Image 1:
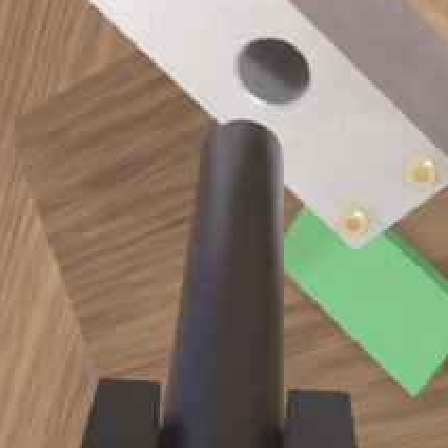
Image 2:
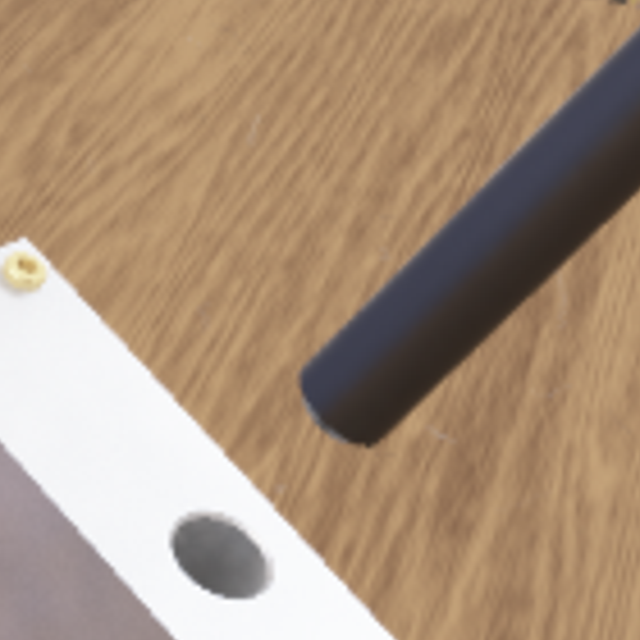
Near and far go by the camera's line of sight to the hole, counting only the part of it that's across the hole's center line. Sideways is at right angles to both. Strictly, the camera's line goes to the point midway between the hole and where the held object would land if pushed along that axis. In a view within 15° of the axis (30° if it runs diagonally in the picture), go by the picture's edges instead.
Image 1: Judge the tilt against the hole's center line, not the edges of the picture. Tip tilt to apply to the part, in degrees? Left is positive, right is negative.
-10°

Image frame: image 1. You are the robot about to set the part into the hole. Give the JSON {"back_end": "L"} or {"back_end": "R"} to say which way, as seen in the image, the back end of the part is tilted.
{"back_end": "R"}

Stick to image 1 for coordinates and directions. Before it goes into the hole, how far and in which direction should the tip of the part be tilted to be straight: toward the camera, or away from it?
12° toward the camera

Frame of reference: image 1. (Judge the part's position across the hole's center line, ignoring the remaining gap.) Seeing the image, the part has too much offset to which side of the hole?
The right

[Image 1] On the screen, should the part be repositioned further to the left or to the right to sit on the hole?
It should be repositioned further to the left.

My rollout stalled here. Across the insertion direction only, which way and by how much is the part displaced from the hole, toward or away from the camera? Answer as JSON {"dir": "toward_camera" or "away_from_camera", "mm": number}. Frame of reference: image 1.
{"dir": "toward_camera", "mm": 2}

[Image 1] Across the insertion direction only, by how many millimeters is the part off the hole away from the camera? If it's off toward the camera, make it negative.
-2 mm
